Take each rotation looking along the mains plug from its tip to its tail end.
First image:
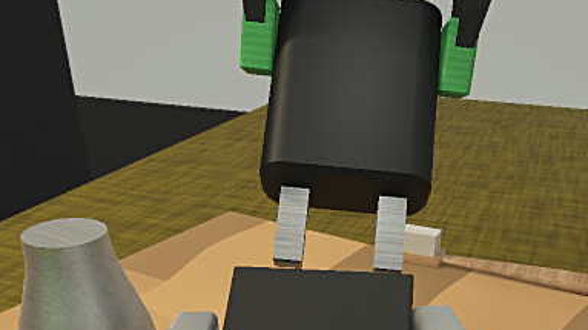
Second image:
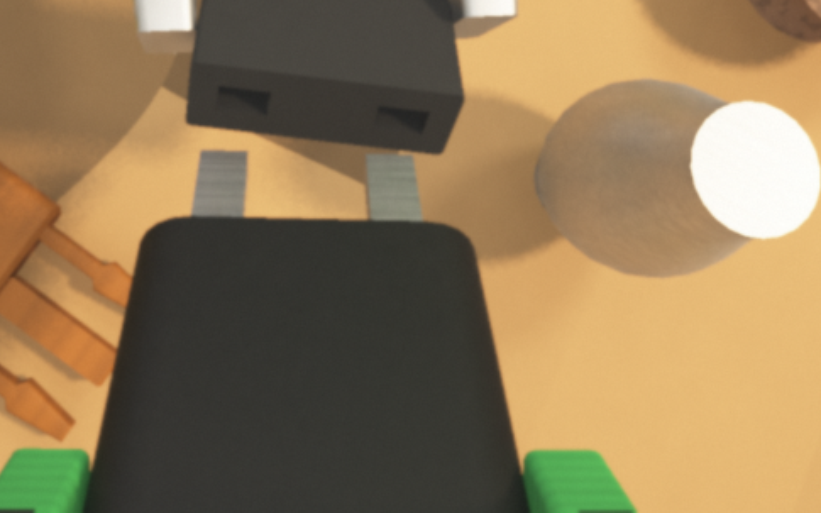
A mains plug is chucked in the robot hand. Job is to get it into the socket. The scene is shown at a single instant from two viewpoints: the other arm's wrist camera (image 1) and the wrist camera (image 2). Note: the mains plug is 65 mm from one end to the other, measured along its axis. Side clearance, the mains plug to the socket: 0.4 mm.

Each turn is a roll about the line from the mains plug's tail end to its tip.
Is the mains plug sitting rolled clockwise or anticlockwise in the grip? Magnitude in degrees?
anticlockwise, 2°
